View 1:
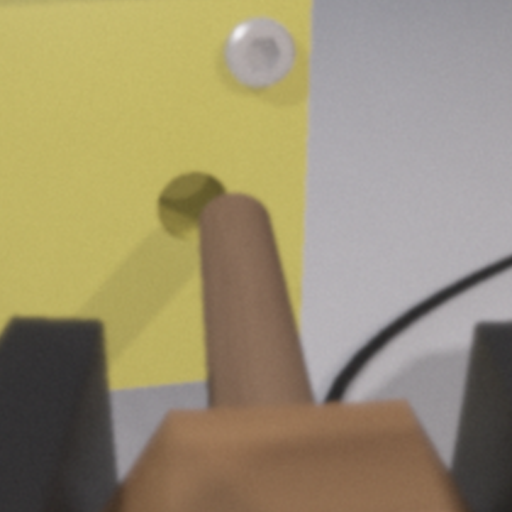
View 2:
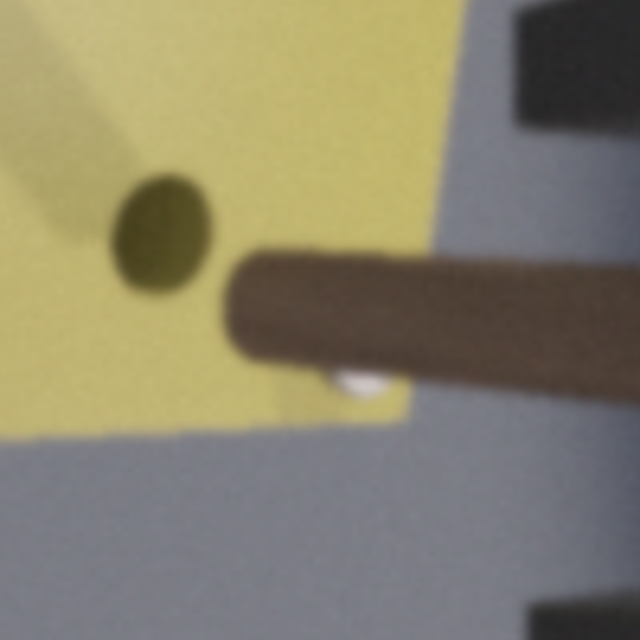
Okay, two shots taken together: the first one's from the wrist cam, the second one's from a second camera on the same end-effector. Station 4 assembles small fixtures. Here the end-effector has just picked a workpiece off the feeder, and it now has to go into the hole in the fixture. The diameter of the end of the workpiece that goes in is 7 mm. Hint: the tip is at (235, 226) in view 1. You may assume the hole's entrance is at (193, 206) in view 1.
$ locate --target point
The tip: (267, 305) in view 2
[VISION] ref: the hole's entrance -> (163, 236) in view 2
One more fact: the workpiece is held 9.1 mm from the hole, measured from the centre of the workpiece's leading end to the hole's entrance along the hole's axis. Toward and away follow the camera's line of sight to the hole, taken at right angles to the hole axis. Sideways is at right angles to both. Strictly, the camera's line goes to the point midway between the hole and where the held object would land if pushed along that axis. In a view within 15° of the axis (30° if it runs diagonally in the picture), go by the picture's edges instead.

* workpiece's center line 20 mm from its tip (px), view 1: (251, 339)
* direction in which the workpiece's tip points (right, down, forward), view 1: [-0.08, -0.34, 0.94]
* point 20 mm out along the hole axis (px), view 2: (371, 300)
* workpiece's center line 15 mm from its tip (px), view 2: (439, 319)
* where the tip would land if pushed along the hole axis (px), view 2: (178, 276)
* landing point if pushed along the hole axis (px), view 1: (216, 191)

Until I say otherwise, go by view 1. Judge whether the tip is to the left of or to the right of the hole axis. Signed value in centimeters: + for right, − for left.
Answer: 0.3

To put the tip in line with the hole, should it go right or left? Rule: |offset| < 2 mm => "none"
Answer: left

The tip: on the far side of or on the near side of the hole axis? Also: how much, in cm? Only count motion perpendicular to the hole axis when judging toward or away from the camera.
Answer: 0.0 cm

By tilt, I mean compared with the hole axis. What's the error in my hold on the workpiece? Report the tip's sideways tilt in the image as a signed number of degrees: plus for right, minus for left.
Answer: 8°

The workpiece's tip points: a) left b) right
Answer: b
